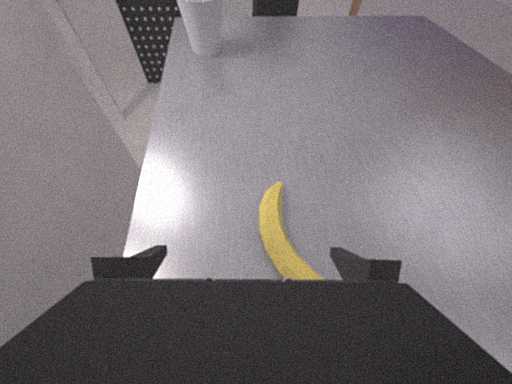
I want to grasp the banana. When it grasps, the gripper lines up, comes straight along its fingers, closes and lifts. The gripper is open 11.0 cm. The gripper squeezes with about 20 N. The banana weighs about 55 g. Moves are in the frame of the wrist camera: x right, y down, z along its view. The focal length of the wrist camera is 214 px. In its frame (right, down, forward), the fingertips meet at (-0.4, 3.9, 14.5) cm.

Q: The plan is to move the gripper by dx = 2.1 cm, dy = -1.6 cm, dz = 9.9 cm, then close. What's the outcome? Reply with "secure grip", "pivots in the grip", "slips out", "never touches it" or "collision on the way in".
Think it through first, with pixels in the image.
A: Open fingertips: (222, 211) and (318, 212)
Their height above the table: 1.0 cm
Way in: clear.
The fingers overlap it by 2.2 cm from their tips.
Width at the pads: 2.5 cm
Once gripped, the pads press on it head-on.
Weight: about 55 g
Center of mass: (285, 241)
The pads can hold that.
Answer: secure grip

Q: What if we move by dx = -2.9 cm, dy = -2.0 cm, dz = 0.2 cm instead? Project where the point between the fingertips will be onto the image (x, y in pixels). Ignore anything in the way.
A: (207, 220)

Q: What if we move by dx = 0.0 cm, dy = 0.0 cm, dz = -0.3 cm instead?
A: (249, 251)
